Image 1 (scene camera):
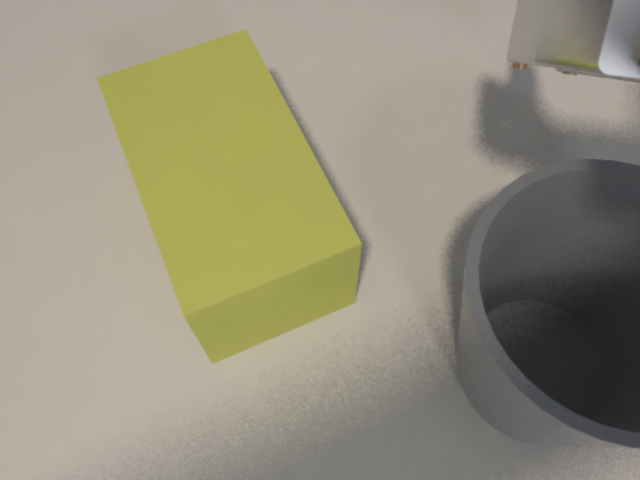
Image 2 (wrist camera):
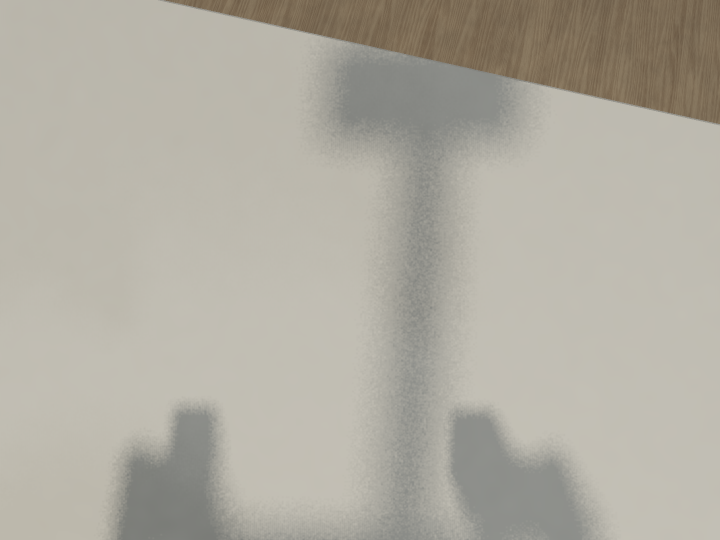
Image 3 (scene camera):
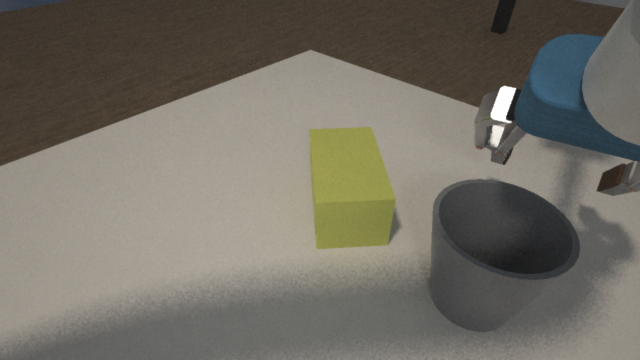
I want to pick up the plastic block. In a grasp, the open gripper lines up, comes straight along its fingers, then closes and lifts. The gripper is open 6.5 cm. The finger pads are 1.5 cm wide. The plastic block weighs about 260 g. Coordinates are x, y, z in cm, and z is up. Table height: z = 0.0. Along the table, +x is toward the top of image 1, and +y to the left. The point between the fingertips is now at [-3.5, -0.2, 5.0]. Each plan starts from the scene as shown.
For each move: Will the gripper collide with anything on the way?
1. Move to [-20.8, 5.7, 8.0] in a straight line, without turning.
Yes.
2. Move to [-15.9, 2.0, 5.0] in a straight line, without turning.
Yes.
